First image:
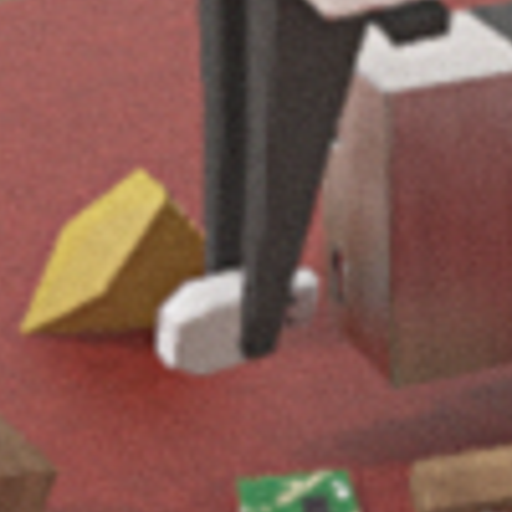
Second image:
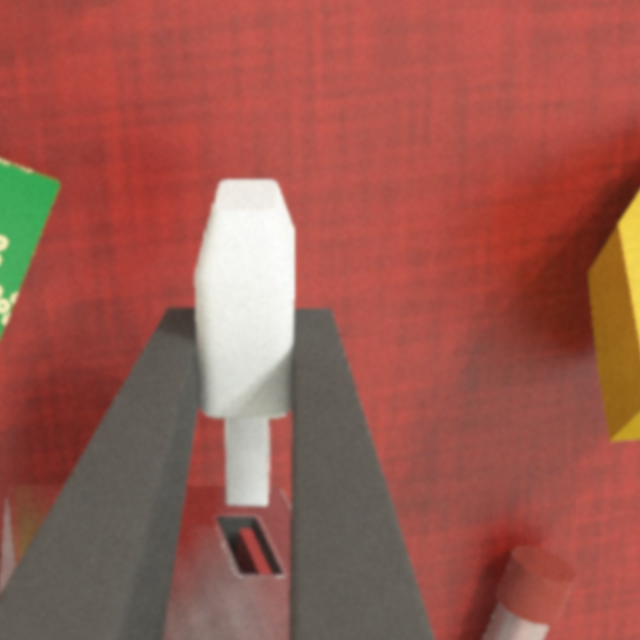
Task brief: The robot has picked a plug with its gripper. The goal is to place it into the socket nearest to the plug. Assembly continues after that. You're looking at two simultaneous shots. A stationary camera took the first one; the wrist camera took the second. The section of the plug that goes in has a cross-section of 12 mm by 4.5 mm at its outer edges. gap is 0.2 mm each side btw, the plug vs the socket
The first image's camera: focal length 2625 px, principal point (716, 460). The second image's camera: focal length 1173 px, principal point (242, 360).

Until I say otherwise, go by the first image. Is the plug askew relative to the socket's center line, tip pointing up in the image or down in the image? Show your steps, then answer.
Tip at (310, 297)
30 mm back along its center line: (180, 334)
If it were straight, that would be at (171, 325)
The difference has a component of 9.9 px down in the image
At about 5.02 px/mm, that's 9.9 / 5.02 = 2.0 mm
Its back end leans asin(2.0 / 30) = 4° that way, so its tip points up in the image
Answer: Up

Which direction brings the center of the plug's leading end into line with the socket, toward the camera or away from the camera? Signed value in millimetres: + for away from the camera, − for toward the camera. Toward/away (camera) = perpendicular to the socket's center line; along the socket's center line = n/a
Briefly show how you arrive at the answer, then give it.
The first image: tip at (310, 297), socket at (338, 276)
The second image: tip at (249, 479), socket at (248, 544)
Let g be the gap along the axis, d the offset away from the first image's camera, and s the offset downward in the first image
s ≈ 3.1 mm
In the first image it looks 6.6 mm out along the axis: 0.94 g + 0.35 d = 6.6
In the second image it looks -1.1 mm across the axis (right is positive): 0.7 d - 0.72 s = -1.1
Solving: g = 6.4 mm, d = 1.6 mm
Answer: -1.6

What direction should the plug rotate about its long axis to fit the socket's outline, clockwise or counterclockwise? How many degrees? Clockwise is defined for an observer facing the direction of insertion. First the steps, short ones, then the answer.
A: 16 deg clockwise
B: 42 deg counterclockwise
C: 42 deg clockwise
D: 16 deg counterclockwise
Across its tip, its midline runs from (304, 290) to (316, 303)
Matched to the socket, that would run from (304, 293) to (316, 301)
So it's rolled about 16° clockwise
Answer: D

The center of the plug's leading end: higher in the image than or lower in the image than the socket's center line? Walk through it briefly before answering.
Tip at (310, 297), socket at (338, 276)
Gap along the axis ≈ 6.4 mm
Pushed straight in, it lands at (339, 291)
Its miss has a component of 15.0 px down in the image
Scale that way ≈ 4.86 px/mm
Offset = 15.0 / 4.86 = 3.1 mm
Answer: Lower

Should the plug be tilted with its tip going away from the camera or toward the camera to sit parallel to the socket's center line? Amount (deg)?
Toward, 8 deg

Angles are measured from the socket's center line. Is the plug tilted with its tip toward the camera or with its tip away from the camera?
It's tilted 8° with its tip away from the camera.

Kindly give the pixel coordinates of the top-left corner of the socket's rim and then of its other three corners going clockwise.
(333, 244), (342, 253), (344, 308), (335, 298)

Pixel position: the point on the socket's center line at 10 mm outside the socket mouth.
(293, 285)

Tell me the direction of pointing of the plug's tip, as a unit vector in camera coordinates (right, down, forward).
[0.77, -0.28, 0.57]

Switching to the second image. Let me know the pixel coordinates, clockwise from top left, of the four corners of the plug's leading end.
(232, 453), (270, 453), (267, 506), (226, 506)

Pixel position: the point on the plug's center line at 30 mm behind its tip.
(246, 223)

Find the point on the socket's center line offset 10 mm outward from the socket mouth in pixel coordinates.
(261, 465)

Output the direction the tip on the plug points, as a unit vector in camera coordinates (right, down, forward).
[0.01, 0.91, 0.40]

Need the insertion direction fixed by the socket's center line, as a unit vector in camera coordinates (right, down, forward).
[-0.13, 0.92, 0.37]

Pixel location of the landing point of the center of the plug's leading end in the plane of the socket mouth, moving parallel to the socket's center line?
(241, 528)

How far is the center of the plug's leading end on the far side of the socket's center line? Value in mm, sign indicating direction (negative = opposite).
3.3

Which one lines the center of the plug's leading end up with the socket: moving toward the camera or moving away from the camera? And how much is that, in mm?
Toward, 3.3 mm
